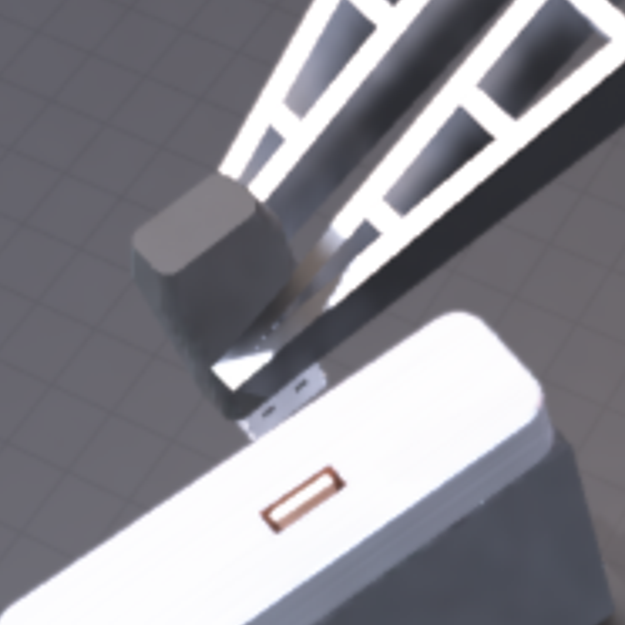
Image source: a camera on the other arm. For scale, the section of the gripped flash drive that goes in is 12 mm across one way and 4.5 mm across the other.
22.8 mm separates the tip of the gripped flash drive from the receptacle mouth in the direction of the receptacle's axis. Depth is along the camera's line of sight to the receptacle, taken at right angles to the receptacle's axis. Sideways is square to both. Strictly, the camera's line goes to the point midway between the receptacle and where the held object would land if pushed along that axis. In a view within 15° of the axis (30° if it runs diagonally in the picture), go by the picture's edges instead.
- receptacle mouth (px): [303, 499]
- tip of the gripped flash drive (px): [280, 401]
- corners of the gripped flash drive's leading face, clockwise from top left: [232, 419], [305, 361], [328, 384], [256, 443]
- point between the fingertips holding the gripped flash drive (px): [209, 349]
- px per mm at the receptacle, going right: 7.2
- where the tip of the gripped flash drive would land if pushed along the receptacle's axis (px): [326, 480]

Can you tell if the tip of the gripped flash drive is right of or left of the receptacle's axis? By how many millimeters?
4.1 mm right

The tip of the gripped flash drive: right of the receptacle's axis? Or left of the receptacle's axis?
right

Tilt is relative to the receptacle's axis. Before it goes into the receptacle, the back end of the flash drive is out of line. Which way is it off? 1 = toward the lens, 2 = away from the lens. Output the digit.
1

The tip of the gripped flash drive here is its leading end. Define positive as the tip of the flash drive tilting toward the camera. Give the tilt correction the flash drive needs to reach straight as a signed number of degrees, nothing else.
12

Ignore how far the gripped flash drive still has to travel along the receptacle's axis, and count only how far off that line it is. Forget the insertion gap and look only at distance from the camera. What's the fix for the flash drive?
Move it toward the camera.

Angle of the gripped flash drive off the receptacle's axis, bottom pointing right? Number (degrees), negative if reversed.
-1

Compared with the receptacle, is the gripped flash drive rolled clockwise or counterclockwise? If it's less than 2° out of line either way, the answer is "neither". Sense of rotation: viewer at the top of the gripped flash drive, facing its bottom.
counterclockwise
